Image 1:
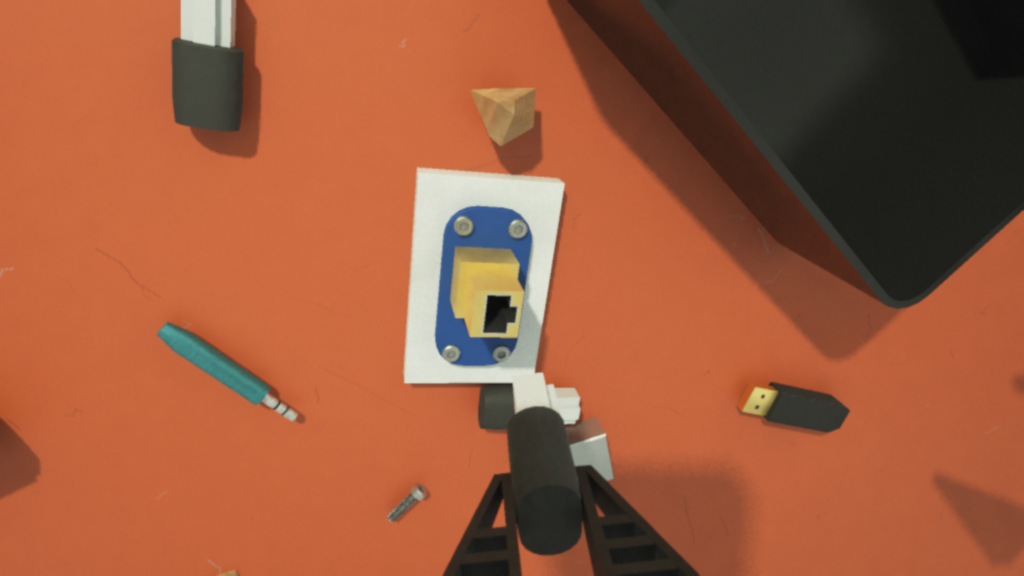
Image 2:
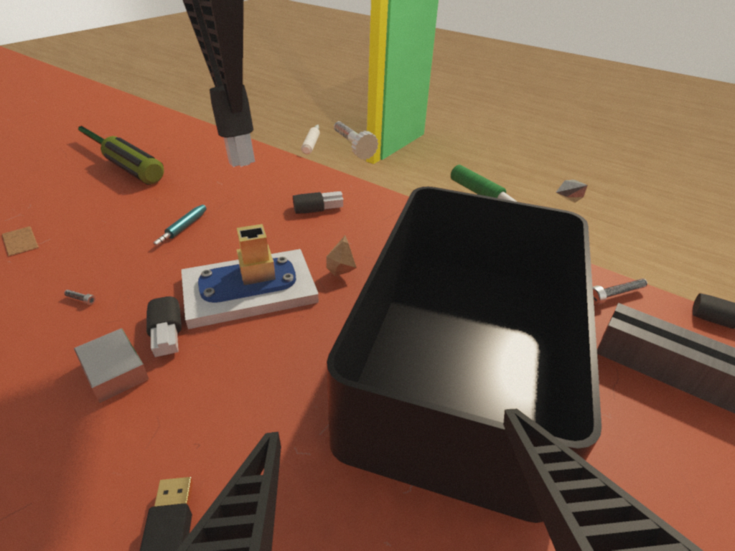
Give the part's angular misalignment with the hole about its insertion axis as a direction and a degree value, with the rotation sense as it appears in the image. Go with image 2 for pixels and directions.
anticlockwise 11 deg
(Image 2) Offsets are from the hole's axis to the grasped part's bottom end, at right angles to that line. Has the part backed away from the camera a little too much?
Yes
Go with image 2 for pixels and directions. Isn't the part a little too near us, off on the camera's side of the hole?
No
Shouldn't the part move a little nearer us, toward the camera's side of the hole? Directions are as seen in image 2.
Yes
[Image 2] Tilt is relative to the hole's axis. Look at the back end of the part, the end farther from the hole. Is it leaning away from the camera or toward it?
Away
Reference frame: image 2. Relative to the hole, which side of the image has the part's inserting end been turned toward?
Right
